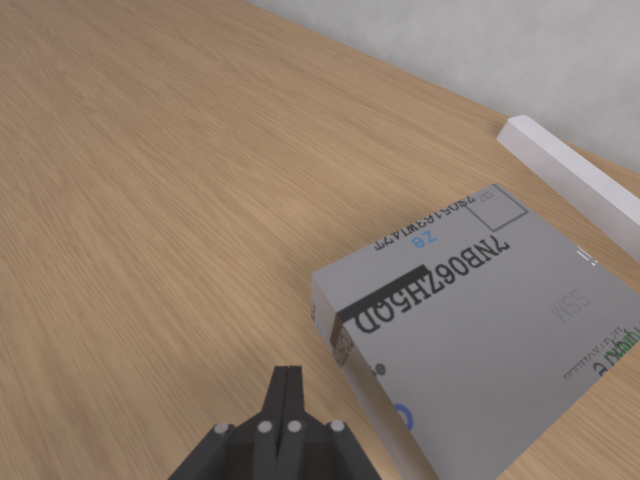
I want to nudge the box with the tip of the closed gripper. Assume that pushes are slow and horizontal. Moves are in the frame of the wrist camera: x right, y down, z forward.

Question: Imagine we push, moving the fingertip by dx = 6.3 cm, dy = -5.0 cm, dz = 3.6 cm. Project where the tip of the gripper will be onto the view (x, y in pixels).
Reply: (397, 272)

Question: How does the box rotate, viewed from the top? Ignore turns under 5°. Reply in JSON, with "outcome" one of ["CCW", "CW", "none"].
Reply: {"outcome": "CW"}

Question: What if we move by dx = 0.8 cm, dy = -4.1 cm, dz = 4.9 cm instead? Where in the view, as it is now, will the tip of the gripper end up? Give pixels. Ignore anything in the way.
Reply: (309, 283)

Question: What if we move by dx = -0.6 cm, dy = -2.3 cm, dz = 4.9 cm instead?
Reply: (287, 310)
